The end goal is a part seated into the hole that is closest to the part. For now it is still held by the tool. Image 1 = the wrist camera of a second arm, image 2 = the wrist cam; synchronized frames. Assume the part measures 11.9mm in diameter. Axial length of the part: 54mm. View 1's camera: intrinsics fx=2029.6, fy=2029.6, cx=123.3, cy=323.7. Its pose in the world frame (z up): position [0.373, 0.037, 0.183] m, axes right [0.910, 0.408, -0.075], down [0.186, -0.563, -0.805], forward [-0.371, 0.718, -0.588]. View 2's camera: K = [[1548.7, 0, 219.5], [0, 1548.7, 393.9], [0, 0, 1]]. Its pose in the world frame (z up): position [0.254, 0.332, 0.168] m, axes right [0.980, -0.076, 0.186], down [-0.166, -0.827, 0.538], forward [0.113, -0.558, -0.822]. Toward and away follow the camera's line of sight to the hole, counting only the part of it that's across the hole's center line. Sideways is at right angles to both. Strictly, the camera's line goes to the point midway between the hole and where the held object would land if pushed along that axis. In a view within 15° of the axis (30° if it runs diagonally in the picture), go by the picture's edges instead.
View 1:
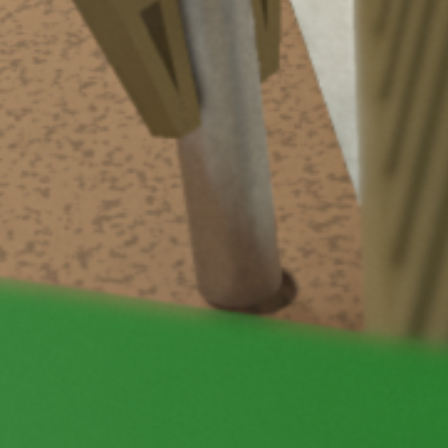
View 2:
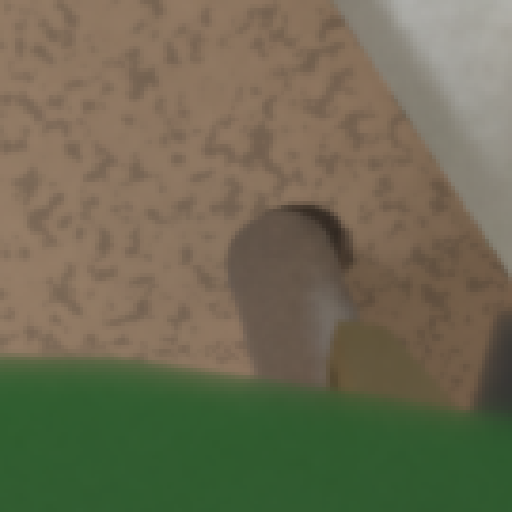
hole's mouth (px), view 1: [251, 288]
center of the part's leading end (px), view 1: [239, 281]
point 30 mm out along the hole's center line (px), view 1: [242, 99]
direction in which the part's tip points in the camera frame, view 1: [0.14, 0.79, 0.60]
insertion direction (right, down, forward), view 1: [0.08, 0.81, 0.59]
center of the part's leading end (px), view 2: [278, 258]
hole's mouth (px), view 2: [294, 257]
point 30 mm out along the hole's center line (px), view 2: [366, 405]
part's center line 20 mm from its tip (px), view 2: [313, 361]
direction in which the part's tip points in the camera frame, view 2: [-0.14, -0.58, 0.80]
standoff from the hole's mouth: 0.5 mm
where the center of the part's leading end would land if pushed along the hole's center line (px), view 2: [277, 256]
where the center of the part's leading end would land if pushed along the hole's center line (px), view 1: [239, 284]
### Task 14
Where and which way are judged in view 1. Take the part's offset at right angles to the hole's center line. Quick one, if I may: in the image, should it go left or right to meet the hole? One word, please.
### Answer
right
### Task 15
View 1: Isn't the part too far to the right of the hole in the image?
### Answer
No
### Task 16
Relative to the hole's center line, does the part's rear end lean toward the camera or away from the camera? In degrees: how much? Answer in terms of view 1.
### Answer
toward, 1°
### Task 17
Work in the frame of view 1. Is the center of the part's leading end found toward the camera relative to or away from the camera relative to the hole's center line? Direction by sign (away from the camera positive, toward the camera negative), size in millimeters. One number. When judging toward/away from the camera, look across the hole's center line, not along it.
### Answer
+1.1
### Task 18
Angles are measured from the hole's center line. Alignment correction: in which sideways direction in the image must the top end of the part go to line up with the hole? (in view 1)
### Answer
Right
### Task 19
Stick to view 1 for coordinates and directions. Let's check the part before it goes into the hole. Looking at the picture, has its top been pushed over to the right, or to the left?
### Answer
Left
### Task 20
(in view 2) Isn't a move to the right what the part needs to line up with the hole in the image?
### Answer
Yes
